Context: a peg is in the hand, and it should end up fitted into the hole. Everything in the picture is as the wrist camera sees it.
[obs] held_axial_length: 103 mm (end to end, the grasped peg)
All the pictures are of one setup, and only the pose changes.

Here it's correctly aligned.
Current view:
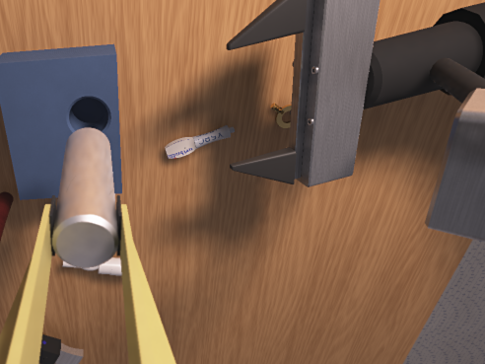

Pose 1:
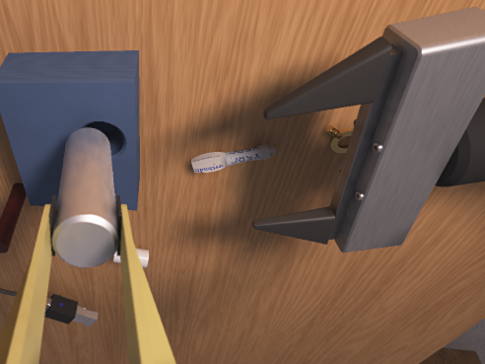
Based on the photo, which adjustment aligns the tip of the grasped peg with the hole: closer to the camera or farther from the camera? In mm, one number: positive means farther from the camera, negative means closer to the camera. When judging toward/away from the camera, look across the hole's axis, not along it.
3.4

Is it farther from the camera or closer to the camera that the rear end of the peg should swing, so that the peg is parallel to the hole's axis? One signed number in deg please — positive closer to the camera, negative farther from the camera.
-17.6

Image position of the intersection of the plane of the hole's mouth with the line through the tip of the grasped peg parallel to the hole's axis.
(90,135)

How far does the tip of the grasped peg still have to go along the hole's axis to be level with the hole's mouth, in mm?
12.5 mm

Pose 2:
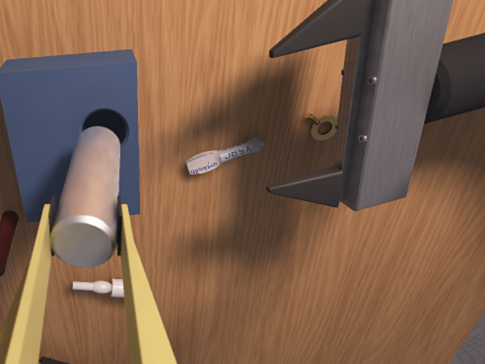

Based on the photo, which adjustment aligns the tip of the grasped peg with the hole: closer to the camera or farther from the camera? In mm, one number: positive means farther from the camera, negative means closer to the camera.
-1.9

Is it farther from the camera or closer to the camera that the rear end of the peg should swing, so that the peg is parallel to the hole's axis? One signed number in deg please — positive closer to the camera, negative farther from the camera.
0.3

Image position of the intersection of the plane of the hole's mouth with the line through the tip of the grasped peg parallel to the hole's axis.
(97,135)

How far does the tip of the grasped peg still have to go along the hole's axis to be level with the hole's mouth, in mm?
17.8 mm

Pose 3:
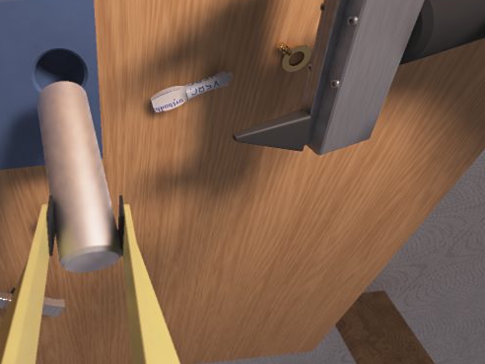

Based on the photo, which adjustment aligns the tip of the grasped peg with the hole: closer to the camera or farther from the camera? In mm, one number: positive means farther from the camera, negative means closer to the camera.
-2.6

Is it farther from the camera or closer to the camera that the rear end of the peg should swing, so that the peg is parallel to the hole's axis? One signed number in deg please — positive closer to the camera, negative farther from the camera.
14.6

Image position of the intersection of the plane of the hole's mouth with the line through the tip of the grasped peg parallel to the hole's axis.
(60,79)

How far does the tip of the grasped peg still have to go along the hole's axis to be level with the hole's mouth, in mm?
21.6 mm

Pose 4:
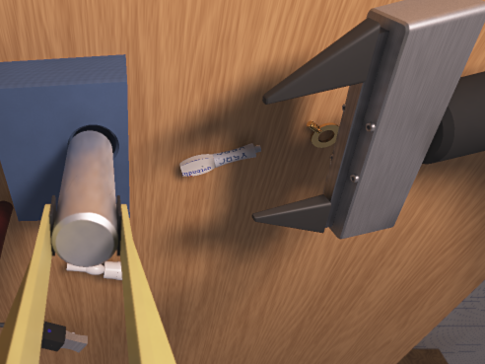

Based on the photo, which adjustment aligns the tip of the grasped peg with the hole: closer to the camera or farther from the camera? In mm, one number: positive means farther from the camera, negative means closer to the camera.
1.4

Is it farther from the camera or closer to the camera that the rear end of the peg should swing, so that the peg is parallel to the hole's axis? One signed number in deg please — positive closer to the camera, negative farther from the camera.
-13.2

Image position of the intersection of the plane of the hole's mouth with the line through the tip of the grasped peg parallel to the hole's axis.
(90,144)

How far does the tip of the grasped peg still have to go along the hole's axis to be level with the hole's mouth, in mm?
6.7 mm

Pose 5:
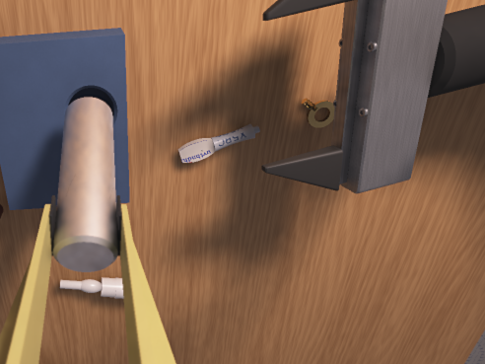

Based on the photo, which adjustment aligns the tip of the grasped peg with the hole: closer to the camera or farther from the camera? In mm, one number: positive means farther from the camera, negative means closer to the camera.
3.0

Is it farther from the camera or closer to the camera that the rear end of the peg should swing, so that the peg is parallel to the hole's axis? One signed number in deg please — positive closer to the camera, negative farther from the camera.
20.4

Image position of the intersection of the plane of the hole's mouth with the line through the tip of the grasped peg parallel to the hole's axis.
(88,107)

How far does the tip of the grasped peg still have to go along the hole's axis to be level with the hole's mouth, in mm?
16.1 mm

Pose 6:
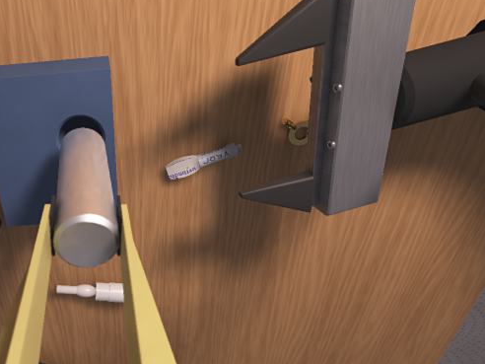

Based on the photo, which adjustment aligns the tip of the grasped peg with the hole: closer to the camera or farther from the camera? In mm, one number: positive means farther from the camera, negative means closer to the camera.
1.4

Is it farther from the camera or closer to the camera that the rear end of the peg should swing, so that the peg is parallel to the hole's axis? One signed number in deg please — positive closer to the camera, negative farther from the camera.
-0.3

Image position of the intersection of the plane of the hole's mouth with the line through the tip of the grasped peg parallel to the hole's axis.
(83,137)

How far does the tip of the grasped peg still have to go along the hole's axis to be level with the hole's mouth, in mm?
18.3 mm
